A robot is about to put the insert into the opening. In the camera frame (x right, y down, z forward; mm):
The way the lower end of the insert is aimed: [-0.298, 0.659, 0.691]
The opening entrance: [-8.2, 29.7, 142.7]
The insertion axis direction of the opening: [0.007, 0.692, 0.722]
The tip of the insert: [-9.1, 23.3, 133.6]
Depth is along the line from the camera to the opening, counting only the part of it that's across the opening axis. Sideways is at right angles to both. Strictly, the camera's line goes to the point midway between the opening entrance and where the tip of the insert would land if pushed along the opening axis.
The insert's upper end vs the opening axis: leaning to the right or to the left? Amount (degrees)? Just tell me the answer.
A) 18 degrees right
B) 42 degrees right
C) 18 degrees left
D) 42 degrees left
A
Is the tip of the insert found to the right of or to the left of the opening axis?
left
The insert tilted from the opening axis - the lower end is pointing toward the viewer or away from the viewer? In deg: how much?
away, 2 degrees
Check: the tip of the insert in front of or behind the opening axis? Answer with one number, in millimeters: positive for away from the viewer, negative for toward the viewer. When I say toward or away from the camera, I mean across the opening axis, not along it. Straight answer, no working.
-1.5
